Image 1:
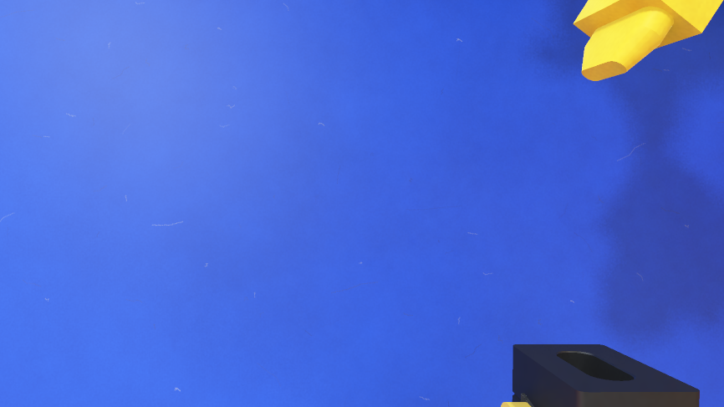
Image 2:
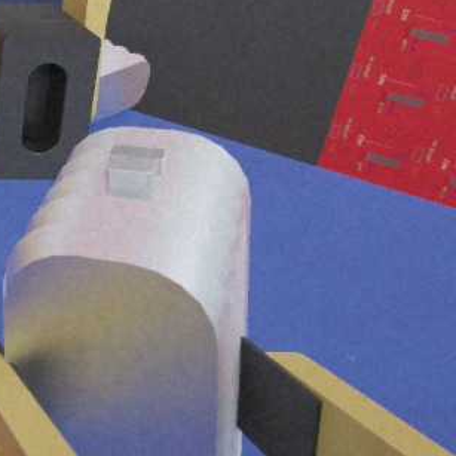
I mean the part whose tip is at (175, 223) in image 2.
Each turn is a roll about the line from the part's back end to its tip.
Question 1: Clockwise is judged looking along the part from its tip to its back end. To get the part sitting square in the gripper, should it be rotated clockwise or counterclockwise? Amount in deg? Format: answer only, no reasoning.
Counterclockwise, 7.4 degrees
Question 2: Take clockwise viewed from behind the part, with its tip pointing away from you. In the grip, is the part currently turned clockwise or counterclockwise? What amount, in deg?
Counterclockwise, 7.4 degrees
